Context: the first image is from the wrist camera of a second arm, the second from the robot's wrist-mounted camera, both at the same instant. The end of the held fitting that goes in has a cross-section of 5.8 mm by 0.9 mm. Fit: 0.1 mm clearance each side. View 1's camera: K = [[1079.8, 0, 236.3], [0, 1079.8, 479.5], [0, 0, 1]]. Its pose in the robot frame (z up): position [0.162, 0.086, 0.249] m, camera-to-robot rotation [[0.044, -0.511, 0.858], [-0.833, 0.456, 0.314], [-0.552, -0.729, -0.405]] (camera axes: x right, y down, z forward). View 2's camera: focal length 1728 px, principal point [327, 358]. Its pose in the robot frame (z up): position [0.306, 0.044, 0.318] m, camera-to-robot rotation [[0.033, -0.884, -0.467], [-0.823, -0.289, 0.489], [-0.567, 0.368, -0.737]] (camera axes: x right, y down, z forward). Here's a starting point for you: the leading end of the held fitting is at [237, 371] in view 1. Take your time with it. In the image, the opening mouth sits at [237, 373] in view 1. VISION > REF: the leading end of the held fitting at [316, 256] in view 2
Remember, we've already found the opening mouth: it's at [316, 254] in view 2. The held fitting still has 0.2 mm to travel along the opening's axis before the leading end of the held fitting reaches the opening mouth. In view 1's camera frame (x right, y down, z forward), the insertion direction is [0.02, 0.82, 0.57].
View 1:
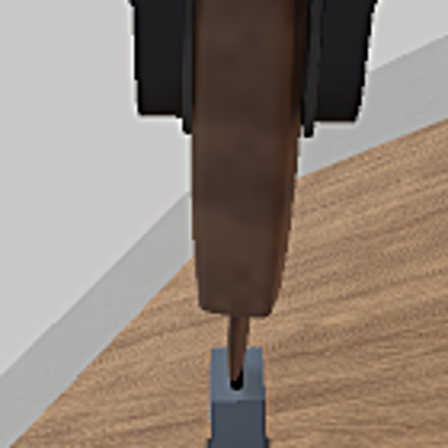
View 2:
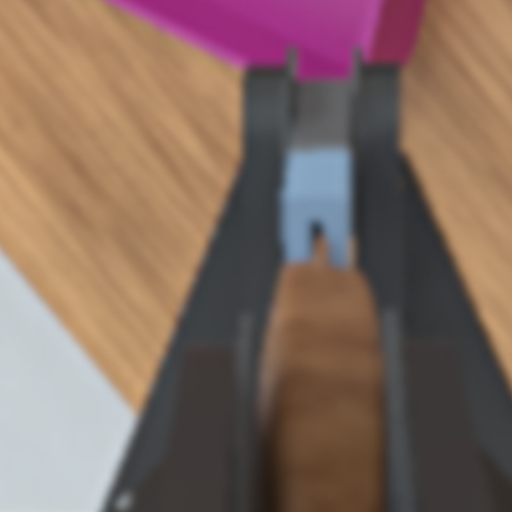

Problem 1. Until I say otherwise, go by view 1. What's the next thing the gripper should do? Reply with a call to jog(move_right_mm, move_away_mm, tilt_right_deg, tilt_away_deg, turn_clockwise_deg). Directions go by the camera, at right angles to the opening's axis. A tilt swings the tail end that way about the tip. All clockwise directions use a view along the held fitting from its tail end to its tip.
jog(0.0, 0.1, -3, 0, -13)
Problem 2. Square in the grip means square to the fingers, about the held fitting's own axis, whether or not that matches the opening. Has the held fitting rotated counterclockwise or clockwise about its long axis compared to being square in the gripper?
Clockwise
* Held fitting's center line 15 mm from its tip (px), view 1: [243, 211]
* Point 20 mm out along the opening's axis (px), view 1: [232, 152]
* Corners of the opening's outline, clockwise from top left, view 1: [230, 357], [243, 356], [244, 389], [230, 389]
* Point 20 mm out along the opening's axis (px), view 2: [305, 396]
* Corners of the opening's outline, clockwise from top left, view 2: [308, 220], [323, 220], [325, 287], [310, 287]
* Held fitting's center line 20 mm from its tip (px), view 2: [320, 399]
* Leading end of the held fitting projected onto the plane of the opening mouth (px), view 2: [316, 255]
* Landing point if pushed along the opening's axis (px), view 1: [237, 373]
